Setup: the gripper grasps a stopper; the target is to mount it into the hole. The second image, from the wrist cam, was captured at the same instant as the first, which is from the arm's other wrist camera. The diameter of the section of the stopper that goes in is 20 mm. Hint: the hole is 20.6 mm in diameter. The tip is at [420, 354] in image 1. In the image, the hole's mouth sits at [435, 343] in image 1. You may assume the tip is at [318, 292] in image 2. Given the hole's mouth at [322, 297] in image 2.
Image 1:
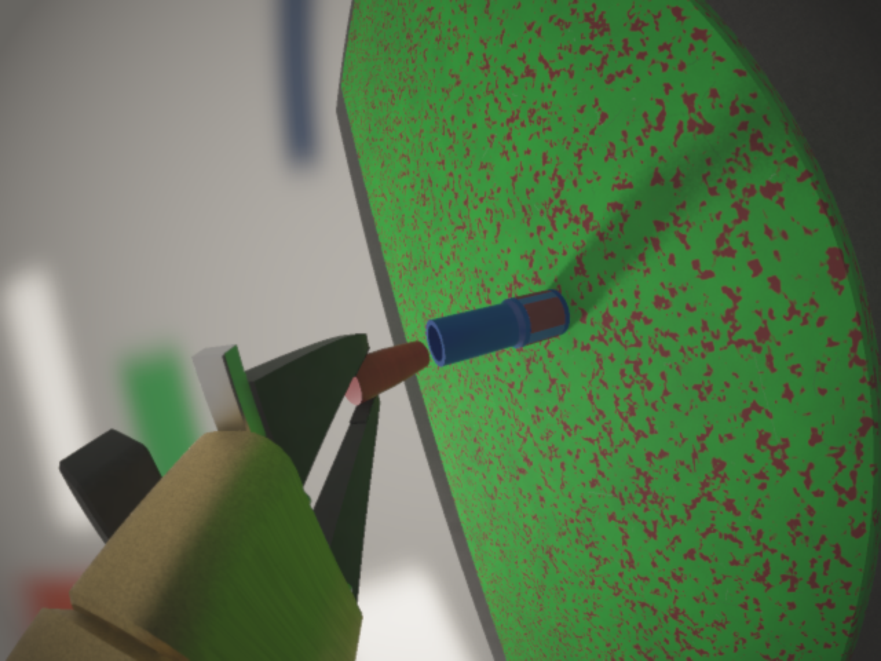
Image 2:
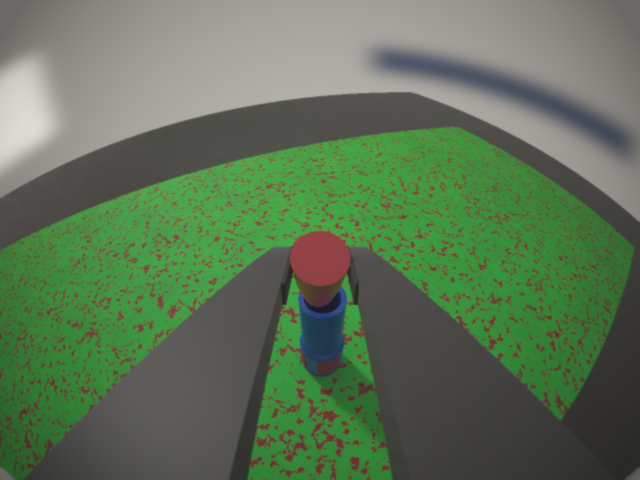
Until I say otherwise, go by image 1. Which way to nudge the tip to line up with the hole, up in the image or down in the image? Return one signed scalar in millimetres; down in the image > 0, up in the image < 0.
-3.5
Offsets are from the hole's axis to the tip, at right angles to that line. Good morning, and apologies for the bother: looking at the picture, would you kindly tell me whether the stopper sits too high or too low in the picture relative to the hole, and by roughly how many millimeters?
Too low, by 3.5 mm
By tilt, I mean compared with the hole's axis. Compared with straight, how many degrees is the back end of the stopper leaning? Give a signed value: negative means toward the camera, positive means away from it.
-21°
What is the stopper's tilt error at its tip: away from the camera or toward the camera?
The tip is off by 21° away from the camera.
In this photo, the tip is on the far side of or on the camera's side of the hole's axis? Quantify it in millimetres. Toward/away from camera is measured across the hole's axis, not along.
Camera's side, 3.1 mm
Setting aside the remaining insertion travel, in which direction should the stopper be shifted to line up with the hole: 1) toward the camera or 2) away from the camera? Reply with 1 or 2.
2
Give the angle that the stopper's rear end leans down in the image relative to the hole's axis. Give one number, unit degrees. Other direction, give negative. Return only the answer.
+6
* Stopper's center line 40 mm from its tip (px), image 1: [356, 380]
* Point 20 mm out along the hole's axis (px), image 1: [400, 352]
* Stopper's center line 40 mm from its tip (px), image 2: [320, 262]
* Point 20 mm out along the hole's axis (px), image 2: [322, 273]
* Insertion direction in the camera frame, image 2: [0.00, 0.75, 0.67]
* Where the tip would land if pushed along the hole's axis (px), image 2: [318, 304]
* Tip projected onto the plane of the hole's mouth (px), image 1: [438, 349]
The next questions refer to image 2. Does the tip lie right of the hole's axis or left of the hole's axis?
Left
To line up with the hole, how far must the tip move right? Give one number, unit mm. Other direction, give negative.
+2.1
